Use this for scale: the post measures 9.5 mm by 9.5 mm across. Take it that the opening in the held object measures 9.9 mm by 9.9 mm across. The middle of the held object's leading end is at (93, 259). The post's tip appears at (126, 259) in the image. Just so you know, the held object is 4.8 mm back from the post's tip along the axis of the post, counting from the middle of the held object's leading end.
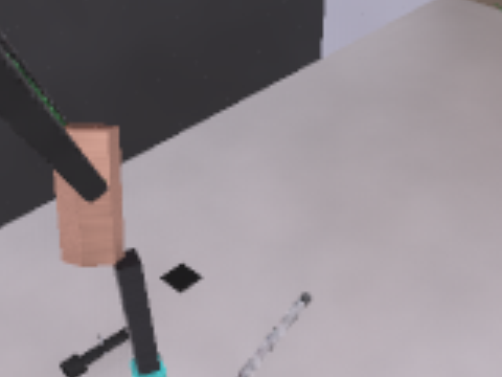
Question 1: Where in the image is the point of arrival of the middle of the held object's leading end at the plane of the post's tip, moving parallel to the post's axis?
(96, 269)
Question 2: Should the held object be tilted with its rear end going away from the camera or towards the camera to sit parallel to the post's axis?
towards
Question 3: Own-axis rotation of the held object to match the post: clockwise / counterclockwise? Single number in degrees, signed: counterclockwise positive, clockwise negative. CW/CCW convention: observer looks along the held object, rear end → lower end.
0.7
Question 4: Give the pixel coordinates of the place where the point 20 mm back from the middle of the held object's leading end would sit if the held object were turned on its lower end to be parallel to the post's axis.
(82, 212)
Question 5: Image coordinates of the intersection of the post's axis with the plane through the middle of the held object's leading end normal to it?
(123, 248)
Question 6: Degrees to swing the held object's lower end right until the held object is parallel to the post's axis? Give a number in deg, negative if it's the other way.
9.3
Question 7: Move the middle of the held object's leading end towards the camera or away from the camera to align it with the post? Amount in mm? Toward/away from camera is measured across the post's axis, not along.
2 mm away
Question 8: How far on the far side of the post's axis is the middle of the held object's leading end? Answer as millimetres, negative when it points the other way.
-2
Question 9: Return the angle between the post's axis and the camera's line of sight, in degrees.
49.9
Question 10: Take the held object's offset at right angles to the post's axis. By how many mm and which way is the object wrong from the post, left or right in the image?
11 mm left
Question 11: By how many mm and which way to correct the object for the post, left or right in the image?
11 mm right
